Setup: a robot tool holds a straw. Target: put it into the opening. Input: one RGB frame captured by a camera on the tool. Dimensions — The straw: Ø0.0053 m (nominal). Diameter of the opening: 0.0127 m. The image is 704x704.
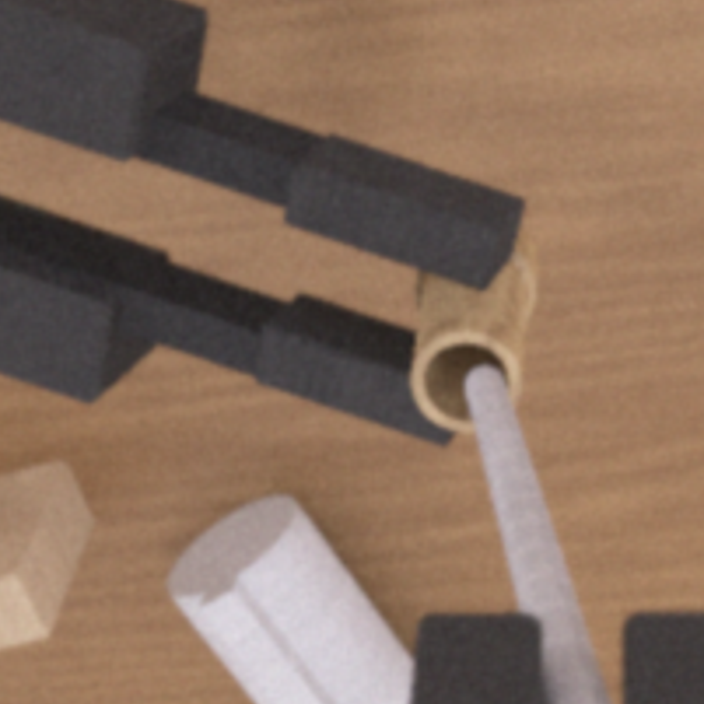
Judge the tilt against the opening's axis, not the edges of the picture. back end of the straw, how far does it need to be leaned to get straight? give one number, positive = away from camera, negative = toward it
+15°
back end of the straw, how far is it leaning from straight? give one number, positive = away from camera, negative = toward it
-15°
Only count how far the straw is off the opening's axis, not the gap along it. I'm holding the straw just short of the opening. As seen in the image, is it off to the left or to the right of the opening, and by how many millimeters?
To the right, 2.5 mm
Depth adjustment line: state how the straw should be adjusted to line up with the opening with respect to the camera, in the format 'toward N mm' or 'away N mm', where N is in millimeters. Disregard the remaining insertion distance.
away 9.5 mm
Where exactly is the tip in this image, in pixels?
(484,386)
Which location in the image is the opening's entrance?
(467,382)
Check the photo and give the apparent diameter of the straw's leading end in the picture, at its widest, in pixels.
39
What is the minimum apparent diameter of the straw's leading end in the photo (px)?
38
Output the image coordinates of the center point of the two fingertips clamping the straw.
(583,696)
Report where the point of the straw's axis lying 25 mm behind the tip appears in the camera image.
(497,428)
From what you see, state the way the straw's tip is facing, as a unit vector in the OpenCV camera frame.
[-0.11, -0.36, 0.93]
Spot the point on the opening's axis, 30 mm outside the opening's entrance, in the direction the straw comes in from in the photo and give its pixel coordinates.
(457,482)
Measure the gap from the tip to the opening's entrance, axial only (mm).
20.0
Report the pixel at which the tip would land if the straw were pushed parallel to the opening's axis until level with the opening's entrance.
(489,323)
